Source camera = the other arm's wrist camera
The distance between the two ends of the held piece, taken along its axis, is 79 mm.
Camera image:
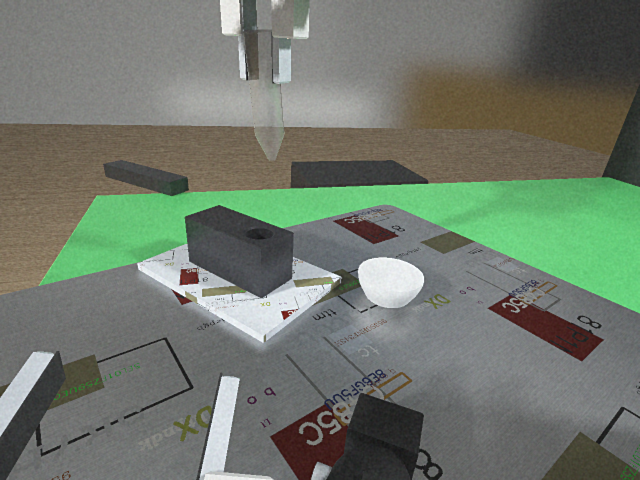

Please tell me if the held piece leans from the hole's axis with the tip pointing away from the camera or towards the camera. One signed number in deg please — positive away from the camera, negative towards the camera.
+7
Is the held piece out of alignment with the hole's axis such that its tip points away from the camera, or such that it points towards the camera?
Away
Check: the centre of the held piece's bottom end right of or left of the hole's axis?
Right
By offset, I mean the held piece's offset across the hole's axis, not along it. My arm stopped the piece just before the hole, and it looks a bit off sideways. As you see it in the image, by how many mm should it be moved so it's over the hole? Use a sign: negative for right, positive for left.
+9.1 mm
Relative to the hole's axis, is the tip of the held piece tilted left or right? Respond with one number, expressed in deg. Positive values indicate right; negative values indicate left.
+5
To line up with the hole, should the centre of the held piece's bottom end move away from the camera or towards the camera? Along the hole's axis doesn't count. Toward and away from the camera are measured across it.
Towards
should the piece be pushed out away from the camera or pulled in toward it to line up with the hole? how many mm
pulled in toward the camera, 4.8 mm
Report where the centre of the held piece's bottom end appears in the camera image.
[272, 159]
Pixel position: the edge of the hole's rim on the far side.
[259, 226]
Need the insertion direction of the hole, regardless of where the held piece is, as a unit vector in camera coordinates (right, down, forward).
[-0.06, 0.90, 0.44]
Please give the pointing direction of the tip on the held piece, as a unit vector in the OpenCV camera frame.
[0.02, 0.83, 0.56]
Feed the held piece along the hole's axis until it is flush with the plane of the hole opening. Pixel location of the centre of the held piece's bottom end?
[271, 229]
